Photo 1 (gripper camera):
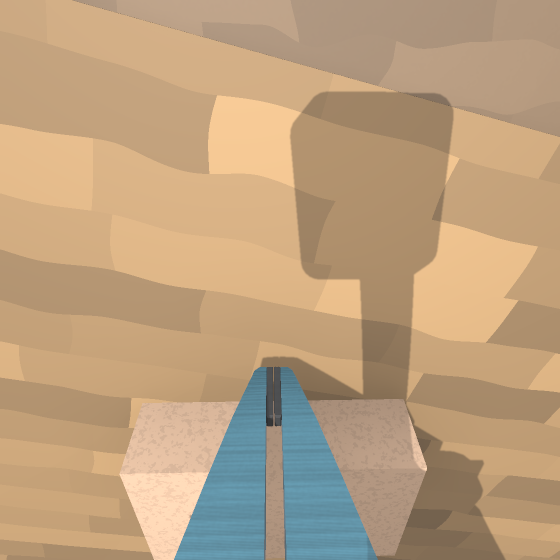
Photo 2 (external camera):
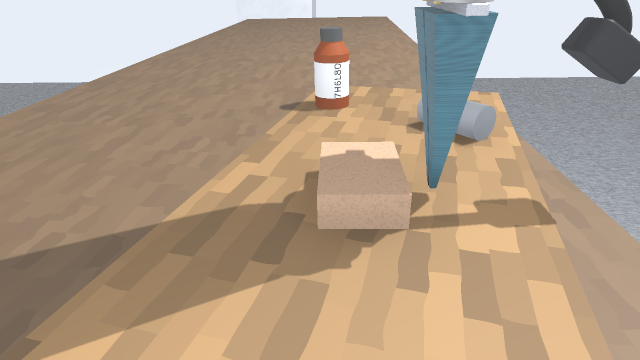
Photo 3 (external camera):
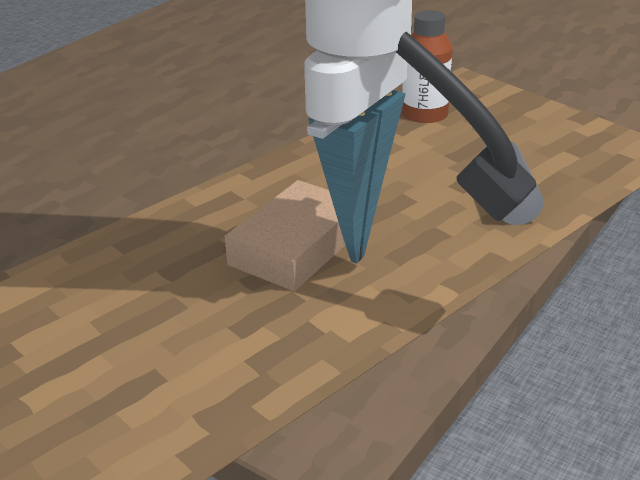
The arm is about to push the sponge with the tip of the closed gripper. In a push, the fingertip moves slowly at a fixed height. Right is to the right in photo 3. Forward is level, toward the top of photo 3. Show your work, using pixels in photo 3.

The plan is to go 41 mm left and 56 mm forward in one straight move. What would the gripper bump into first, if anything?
Path of the gripper's tip: (357, 260) to (302, 219)
Height above the table: 8 mm to 8 mm
After 22 mm, a finger hits the sponge at (327, 231).
Answer: The sponge
